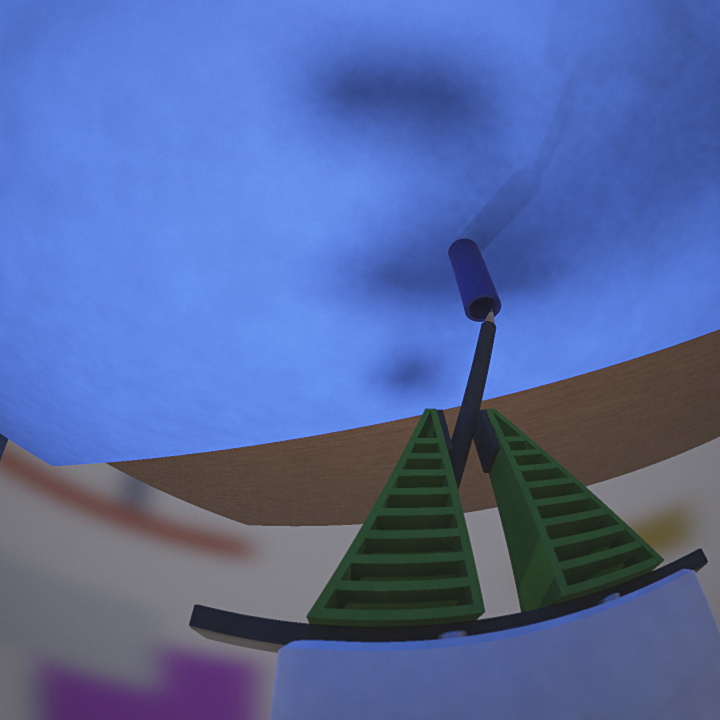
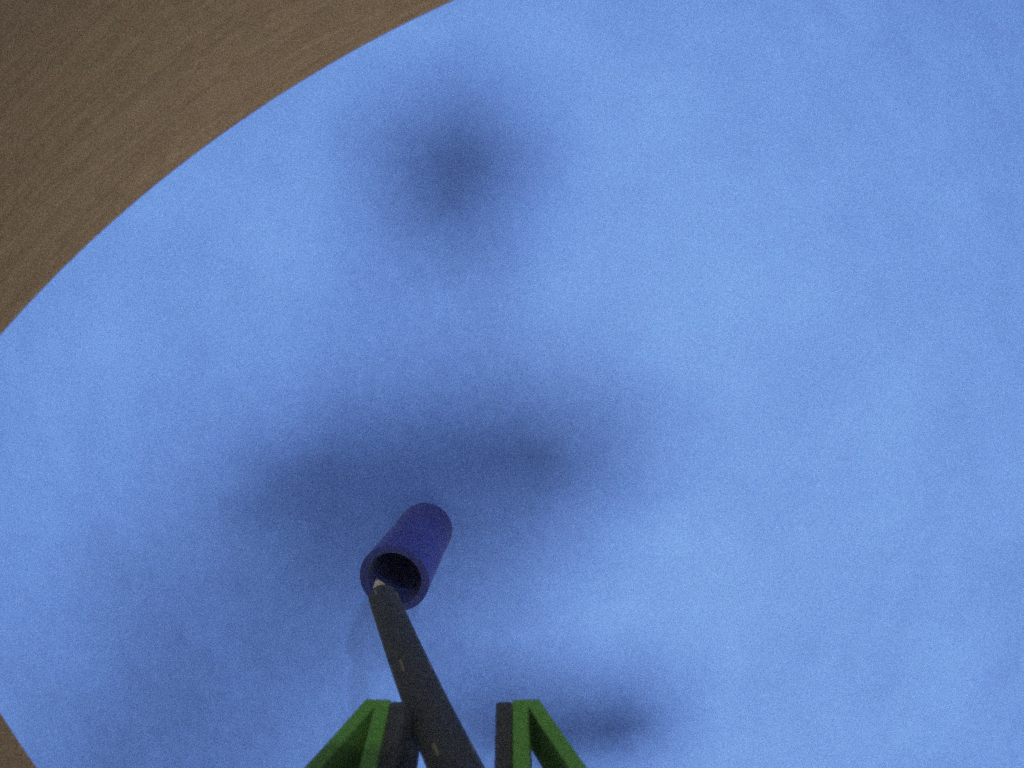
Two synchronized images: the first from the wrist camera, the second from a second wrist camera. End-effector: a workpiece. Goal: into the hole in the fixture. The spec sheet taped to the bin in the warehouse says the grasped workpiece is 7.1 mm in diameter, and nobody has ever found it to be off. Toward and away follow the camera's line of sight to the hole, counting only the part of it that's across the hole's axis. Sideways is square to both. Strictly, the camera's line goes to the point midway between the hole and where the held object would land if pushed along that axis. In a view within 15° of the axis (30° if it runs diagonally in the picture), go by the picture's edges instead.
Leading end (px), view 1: (492, 309)
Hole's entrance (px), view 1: (483, 308)
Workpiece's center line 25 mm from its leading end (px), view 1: (485, 345)
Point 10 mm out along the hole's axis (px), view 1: (487, 323)
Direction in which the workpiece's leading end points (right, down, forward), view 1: [0.39, -0.71, 0.58]
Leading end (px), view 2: (376, 579)
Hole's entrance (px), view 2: (393, 579)
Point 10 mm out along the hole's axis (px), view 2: (384, 593)
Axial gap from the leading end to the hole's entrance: 0 mm
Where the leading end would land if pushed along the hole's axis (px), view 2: (377, 579)
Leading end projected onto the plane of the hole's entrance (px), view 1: (491, 308)
